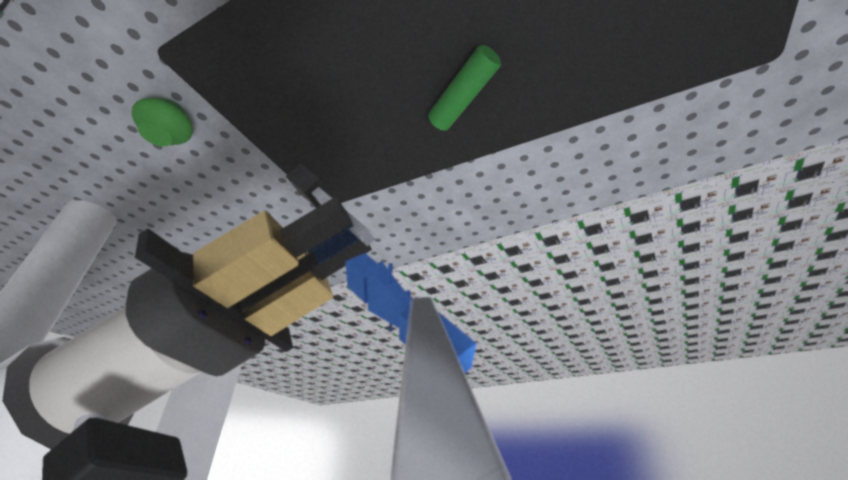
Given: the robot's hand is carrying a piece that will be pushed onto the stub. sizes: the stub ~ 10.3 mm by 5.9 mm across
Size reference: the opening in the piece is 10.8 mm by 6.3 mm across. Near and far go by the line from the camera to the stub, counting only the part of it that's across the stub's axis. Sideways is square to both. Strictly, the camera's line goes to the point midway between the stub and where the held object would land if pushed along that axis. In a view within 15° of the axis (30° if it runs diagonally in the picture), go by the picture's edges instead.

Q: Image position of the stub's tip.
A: [367, 237]
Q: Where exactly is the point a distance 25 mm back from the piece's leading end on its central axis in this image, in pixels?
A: [386, 296]
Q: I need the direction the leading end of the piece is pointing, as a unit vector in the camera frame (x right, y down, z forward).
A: [-0.66, -0.45, 0.60]
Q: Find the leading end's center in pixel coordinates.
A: [356, 269]
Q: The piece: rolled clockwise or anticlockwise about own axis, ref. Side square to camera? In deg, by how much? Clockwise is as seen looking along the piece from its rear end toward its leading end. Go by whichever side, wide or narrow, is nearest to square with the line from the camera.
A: Clockwise, 33 degrees
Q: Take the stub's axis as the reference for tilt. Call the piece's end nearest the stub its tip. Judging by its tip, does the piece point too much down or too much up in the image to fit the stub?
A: down
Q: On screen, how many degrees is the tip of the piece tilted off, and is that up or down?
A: 2°, down
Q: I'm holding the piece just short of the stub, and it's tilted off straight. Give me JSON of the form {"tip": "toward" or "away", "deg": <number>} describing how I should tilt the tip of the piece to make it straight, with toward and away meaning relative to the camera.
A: {"tip": "away", "deg": 3}
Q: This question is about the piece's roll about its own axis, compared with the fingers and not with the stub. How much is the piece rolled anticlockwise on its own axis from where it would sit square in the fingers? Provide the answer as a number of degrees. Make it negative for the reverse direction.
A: -2
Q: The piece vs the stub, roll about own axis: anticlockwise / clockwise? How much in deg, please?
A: Clockwise, 28 degrees
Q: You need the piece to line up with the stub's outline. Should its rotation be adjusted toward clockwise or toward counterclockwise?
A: It should be adjusted toward counterclockwise.
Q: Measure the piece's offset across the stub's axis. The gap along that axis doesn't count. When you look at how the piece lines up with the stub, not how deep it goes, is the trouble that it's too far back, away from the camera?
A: No
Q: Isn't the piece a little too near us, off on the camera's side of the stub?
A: Yes
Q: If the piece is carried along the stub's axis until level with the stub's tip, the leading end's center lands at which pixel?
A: [340, 253]
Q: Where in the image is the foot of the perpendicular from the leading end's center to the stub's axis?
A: [385, 252]
